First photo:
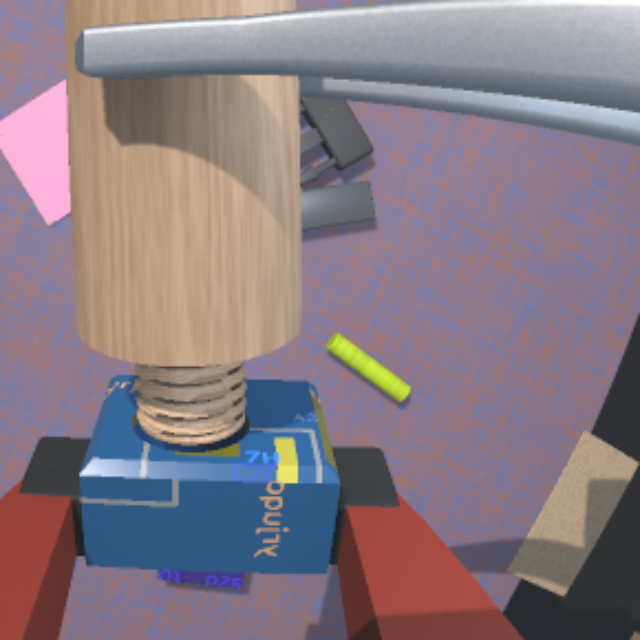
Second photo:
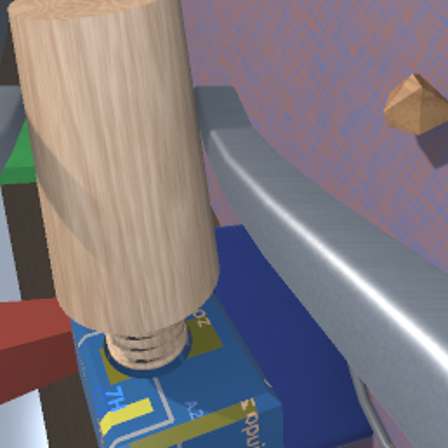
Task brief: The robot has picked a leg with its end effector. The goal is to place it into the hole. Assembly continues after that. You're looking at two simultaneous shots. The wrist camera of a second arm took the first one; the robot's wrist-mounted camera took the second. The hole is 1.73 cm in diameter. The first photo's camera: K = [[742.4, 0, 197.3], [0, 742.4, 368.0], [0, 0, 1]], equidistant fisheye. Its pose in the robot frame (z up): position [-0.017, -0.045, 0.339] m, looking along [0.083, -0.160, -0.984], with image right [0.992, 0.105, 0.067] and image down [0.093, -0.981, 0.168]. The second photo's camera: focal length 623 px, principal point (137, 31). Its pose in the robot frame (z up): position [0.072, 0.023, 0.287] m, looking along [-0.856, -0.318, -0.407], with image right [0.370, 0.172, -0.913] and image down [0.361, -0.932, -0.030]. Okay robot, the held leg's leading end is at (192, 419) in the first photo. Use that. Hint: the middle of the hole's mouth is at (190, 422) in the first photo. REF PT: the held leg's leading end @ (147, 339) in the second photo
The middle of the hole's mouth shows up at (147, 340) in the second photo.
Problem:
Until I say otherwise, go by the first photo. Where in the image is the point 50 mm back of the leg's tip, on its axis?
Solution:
(182, 61)
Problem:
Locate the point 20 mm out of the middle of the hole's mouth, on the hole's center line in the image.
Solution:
(193, 291)
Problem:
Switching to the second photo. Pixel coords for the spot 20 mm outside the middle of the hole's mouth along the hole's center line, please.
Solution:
(137, 255)
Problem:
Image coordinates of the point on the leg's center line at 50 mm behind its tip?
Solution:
(110, 101)
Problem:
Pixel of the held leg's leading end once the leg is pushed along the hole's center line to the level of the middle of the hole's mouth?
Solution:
(147, 341)
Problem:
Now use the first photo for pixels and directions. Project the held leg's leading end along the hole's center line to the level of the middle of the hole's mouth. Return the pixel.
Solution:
(191, 422)
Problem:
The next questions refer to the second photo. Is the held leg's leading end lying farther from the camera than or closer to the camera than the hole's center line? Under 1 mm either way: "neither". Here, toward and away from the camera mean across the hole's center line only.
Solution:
neither
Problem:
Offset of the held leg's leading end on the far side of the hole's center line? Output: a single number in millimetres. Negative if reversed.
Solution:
-0.2
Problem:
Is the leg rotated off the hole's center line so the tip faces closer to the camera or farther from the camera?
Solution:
Closer
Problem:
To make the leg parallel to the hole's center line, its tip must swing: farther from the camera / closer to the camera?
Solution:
Farther
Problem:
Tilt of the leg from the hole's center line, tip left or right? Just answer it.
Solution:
Right
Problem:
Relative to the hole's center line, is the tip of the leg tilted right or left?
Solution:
Right
